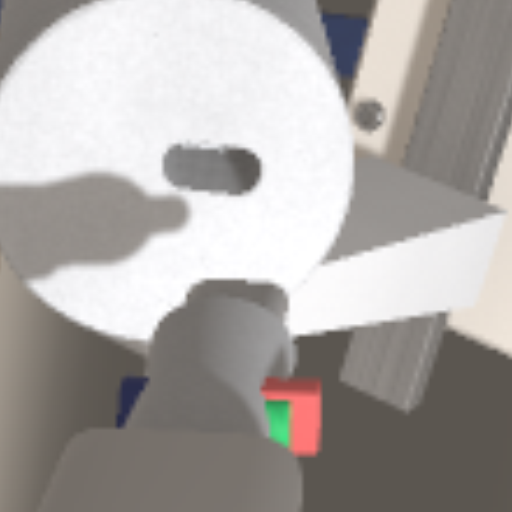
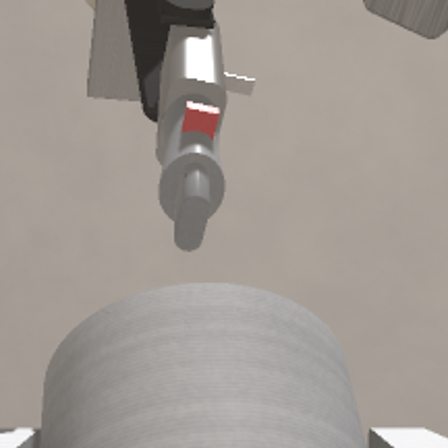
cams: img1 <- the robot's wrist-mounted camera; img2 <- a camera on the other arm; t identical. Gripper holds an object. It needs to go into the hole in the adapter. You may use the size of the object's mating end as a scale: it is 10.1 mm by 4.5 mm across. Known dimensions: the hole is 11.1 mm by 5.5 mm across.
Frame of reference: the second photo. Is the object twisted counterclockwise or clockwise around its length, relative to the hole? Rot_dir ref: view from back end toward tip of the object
counterclockwise
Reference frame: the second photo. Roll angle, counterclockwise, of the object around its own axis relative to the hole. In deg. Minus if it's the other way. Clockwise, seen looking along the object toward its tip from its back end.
10
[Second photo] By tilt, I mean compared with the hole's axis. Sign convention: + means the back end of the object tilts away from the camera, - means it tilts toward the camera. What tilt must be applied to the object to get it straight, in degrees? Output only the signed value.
-11
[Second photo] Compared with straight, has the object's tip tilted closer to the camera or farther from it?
Closer to the camera.
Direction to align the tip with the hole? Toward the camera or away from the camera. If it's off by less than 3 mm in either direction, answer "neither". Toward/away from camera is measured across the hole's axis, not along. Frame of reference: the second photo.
neither
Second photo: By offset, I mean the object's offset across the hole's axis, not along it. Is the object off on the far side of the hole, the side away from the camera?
No
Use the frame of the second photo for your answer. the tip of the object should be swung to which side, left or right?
right
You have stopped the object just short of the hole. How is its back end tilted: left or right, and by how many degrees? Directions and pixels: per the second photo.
Right, 2°
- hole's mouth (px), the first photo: [211, 169]
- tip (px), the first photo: [237, 300]
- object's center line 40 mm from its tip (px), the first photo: [179, 499]
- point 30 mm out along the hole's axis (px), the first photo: [226, 298]
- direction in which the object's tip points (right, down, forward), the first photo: [0.19, -0.54, 0.82]
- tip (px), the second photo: [192, 225]
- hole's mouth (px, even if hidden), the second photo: [211, 367]
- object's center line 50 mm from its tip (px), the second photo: [190, 106]
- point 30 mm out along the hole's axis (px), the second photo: [196, 226]
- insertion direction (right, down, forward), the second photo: [0.07, 0.73, -0.68]
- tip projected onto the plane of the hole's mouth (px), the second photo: [205, 360]
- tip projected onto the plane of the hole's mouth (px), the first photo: [222, 177]
